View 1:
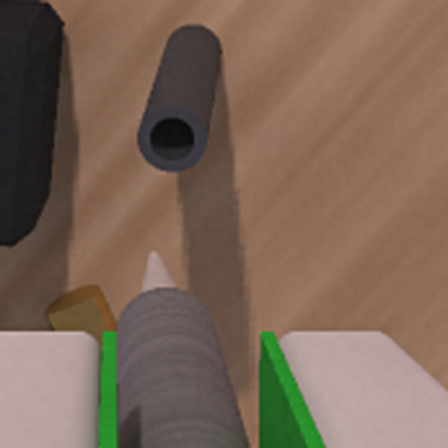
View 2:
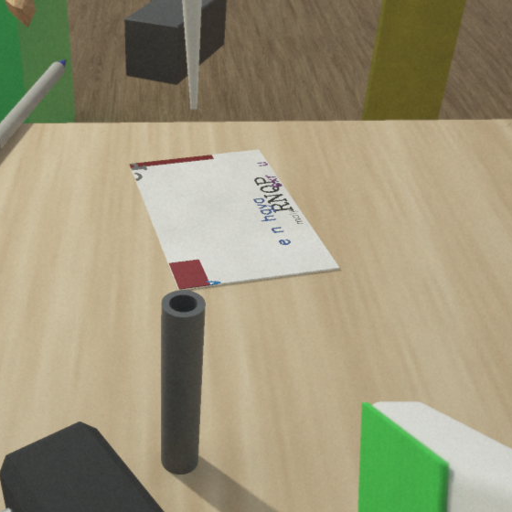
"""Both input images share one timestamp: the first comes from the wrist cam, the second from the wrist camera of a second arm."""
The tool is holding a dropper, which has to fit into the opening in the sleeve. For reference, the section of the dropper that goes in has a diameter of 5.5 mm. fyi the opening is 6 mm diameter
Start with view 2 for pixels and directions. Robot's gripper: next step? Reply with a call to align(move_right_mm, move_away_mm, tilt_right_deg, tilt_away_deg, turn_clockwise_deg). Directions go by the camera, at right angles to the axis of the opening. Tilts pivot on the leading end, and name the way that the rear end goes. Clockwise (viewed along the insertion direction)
align(-1.1, -0.4, 3, -12, 0)
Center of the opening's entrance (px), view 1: (172, 139)
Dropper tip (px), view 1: (154, 256)
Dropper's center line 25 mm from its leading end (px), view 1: (161, 304)
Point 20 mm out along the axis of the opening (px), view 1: (160, 186)
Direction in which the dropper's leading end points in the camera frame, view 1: [0.00, -0.12, 0.99]
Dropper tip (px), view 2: (193, 108)
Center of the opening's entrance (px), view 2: (183, 303)
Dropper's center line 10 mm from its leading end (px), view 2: (192, 48)
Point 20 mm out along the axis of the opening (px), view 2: (185, 221)
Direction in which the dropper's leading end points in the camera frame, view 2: [0.05, 0.89, 0.46]
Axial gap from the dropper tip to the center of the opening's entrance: 42.8 mm
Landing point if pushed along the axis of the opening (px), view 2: (188, 302)
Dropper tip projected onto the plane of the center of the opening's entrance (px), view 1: (180, 142)
